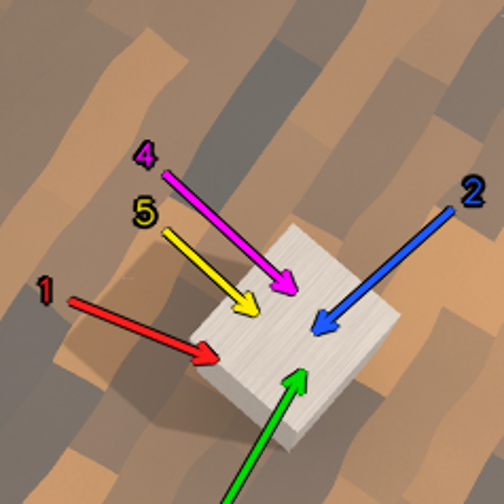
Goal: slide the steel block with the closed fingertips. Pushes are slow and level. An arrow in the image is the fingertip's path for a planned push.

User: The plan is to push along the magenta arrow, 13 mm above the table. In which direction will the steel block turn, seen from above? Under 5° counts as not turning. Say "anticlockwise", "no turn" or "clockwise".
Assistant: clockwise
